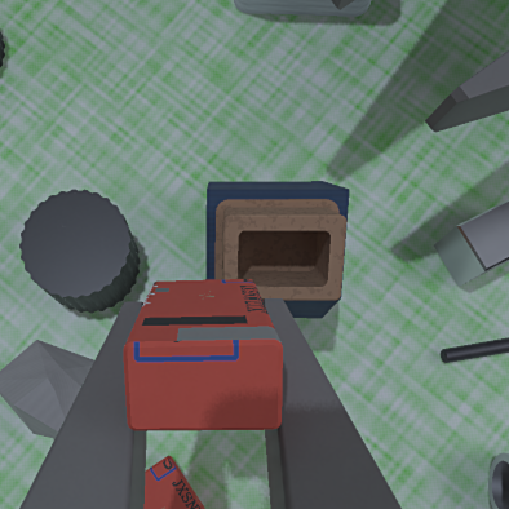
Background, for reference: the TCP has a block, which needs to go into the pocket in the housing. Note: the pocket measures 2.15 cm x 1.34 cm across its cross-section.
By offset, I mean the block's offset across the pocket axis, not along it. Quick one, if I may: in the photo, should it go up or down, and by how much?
Up, 6.4 mm
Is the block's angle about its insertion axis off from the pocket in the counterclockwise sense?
Yes.
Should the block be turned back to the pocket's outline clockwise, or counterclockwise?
clockwise
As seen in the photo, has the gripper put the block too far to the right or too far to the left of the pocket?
It has put it too far to the left.
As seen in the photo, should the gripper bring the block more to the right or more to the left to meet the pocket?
It should bring it more to the right.
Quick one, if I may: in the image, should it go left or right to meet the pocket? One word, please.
right
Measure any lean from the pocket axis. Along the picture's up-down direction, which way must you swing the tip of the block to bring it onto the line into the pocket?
Upward
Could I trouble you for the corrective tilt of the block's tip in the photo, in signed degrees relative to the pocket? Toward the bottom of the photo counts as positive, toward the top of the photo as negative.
-2°
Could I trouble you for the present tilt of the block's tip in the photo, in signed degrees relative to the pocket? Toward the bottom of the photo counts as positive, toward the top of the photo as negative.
+2°
